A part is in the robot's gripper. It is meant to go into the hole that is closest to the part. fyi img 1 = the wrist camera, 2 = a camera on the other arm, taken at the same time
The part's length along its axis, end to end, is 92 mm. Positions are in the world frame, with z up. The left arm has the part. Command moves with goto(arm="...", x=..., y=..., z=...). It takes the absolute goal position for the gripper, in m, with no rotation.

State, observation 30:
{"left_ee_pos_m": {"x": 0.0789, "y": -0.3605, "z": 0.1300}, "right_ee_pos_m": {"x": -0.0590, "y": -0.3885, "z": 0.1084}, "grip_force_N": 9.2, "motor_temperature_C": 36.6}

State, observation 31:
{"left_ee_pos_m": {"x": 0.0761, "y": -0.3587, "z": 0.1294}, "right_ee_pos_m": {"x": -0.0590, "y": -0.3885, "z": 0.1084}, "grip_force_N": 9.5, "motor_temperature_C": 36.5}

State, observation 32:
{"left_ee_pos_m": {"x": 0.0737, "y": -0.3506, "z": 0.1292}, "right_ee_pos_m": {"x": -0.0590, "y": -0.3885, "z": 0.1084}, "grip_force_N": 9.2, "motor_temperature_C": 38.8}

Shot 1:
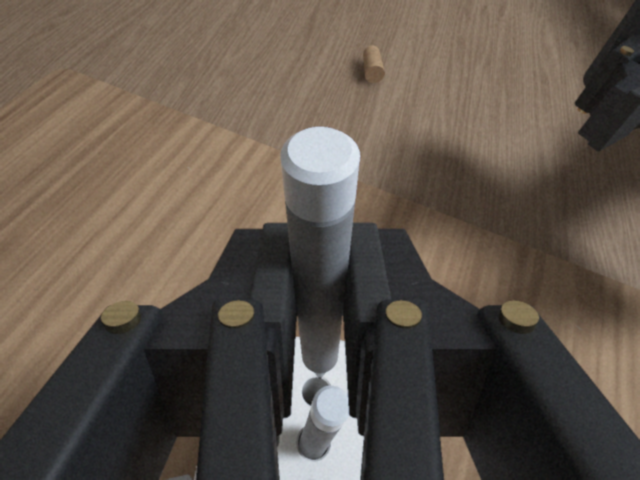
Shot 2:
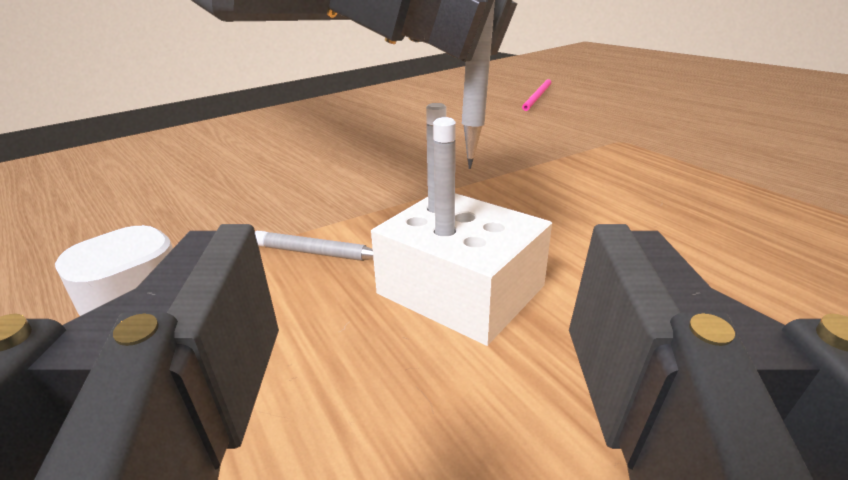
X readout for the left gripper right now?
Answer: 0.0737
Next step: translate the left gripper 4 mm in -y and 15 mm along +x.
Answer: goto(arm="left", x=0.0887, y=-0.3546, z=0.1292)
